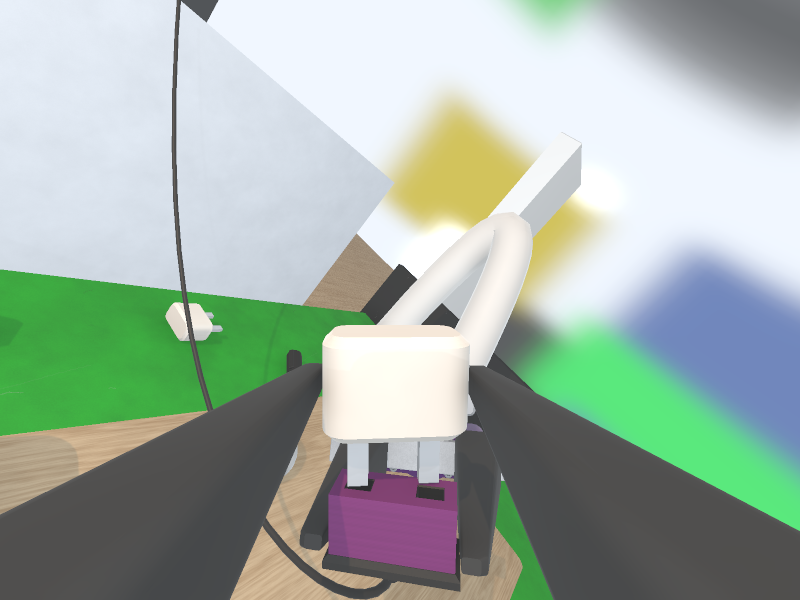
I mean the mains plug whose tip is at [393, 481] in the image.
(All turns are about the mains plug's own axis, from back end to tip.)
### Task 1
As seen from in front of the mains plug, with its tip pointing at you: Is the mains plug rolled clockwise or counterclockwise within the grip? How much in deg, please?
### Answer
clockwise, 6°
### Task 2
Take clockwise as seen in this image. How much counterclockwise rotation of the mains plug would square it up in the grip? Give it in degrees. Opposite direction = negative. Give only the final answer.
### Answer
-6
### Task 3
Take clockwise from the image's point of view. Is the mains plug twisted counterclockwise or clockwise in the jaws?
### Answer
counterclockwise
